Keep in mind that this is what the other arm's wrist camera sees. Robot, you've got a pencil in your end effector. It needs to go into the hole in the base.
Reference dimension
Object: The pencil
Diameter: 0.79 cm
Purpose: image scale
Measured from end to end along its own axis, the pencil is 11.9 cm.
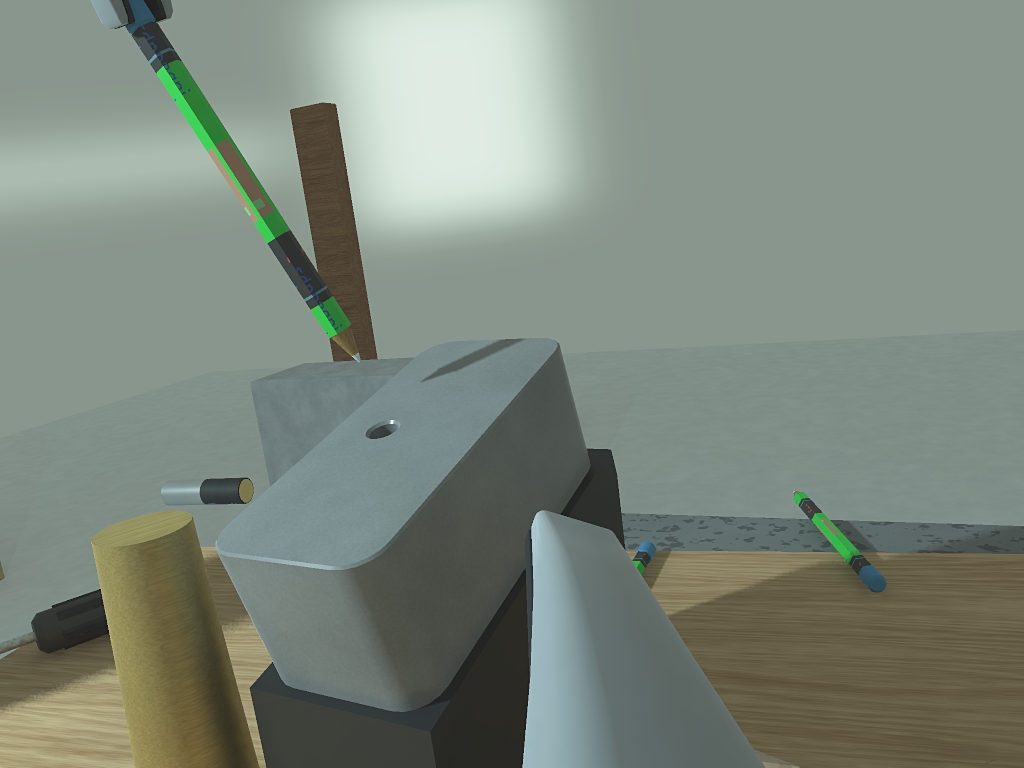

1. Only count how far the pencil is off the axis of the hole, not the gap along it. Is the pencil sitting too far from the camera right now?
Yes

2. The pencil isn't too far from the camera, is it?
Yes, it is.

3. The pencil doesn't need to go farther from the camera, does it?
No, it doesn't.

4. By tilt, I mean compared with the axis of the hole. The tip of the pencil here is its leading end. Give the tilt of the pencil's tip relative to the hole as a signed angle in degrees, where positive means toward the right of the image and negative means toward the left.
+12°

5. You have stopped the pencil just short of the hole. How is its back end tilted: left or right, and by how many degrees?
Left, 12°

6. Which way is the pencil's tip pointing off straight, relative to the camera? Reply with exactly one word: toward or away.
toward
